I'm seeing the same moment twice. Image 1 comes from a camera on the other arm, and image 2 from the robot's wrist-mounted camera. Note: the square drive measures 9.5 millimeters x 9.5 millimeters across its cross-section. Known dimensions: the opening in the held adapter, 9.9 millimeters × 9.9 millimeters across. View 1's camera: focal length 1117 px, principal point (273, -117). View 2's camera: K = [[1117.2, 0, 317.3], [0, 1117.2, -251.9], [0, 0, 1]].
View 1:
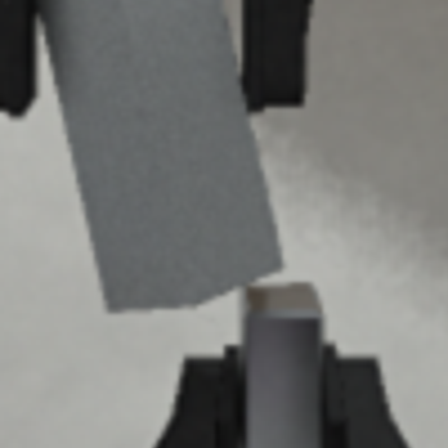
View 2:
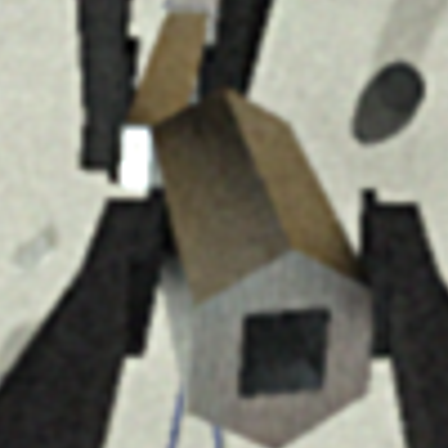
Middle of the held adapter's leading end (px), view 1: (198, 277)
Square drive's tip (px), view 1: (280, 296)
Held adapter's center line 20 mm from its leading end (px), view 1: (159, 110)
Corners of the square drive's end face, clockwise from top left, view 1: (245, 284), (310, 282), (317, 308), (248, 310)
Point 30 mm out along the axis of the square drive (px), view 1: (278, 45)
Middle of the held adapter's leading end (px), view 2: (216, 162)
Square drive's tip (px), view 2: (151, 159)
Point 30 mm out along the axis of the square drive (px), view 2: (124, 256)
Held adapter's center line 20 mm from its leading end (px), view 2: (243, 237)
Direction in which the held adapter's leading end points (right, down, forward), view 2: [-0.26, -0.12, 0.96]
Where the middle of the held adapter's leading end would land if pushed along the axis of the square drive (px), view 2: (217, 154)
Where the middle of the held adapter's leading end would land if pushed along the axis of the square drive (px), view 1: (198, 301)

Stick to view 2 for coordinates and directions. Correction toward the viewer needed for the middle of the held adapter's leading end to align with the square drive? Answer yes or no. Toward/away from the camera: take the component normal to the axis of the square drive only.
No

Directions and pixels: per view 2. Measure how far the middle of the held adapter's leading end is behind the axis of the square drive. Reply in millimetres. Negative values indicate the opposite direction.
-2.6

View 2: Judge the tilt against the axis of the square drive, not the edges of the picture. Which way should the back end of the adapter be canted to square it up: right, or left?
It should be canted left.

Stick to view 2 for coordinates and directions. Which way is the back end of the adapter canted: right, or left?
It's canted right.

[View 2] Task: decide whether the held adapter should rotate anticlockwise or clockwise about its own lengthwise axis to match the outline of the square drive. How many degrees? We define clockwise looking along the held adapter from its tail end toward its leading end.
2 degrees anticlockwise

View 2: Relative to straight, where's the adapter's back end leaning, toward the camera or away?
It's leaning away from the camera.

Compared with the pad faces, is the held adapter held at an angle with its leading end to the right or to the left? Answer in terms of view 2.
Left

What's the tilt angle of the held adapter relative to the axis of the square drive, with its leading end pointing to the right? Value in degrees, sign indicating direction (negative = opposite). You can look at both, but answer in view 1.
13

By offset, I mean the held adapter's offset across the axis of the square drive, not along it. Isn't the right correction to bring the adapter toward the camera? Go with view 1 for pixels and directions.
No

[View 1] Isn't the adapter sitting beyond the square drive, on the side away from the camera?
No
